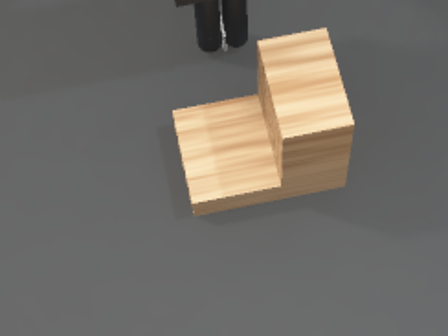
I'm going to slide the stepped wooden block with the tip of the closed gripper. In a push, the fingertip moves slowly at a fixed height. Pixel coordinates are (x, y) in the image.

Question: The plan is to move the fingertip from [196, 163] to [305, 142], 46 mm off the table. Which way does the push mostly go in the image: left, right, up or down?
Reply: right

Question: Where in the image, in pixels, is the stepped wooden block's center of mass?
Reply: [283, 125]

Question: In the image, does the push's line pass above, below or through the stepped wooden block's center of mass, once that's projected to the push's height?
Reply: Below it

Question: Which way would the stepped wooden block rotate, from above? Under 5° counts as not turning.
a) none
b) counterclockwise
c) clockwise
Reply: b
